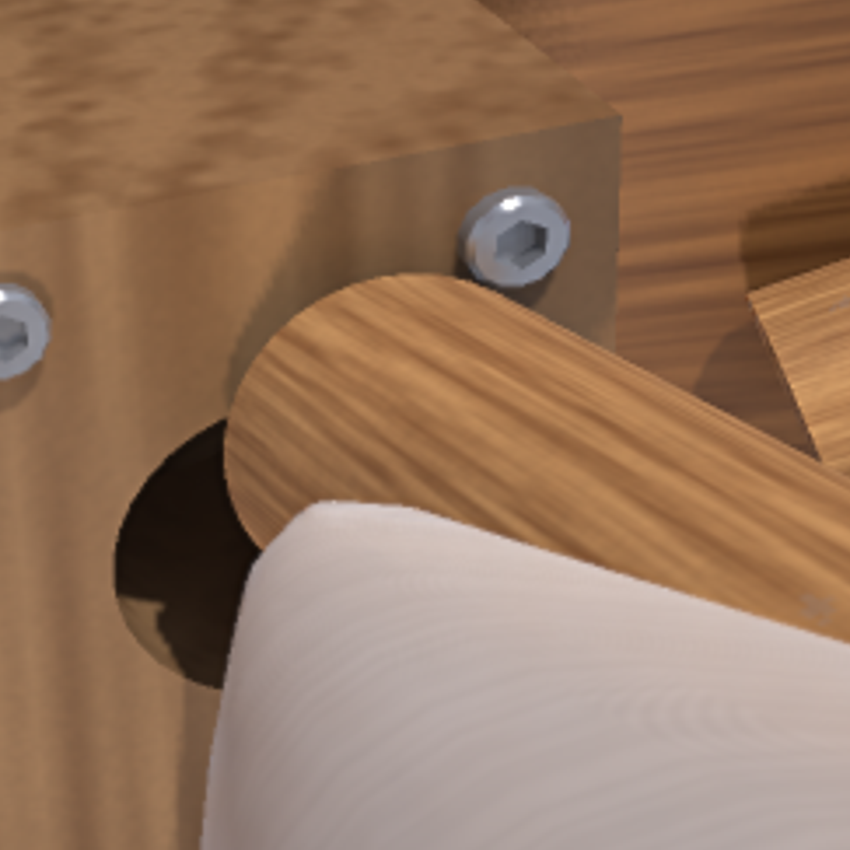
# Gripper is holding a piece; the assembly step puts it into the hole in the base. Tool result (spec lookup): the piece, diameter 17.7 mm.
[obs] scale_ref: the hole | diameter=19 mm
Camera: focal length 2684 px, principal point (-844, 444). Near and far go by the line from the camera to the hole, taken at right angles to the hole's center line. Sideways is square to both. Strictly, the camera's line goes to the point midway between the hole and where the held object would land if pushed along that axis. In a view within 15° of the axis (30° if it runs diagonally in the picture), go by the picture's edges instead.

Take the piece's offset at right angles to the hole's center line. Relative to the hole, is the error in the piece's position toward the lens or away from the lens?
Toward the lens
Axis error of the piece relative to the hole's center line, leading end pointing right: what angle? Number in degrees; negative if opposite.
-6.6
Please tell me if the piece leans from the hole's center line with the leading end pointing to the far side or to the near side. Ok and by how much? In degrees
far side, 9.6°
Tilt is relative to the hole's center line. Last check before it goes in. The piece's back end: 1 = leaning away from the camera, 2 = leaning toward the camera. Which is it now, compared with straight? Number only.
2
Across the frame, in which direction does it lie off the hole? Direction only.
right
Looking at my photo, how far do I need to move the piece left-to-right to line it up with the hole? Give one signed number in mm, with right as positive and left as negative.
-8 mm
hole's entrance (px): (288, 549)
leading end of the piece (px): (396, 439)
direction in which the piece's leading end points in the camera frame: [0.05, -0.28, 0.96]
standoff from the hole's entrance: 4 mm
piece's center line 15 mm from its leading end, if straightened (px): (516, 584)
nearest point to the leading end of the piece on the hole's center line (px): (310, 582)
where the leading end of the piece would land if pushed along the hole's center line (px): (371, 408)
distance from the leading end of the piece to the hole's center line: 9 mm
